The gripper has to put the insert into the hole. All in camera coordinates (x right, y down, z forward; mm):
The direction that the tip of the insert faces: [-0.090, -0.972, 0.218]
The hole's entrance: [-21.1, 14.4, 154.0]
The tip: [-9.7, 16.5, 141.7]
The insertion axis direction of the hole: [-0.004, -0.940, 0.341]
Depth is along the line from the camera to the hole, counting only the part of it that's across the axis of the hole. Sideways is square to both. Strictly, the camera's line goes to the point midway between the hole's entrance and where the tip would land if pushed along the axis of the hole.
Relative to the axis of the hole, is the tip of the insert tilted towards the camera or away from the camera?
Towards

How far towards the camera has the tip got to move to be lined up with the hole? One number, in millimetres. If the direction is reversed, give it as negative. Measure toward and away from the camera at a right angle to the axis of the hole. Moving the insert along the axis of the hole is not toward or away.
-12.0

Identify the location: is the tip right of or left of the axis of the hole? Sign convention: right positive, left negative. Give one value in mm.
10.2

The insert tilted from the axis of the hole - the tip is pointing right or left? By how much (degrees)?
Left, 5.7°
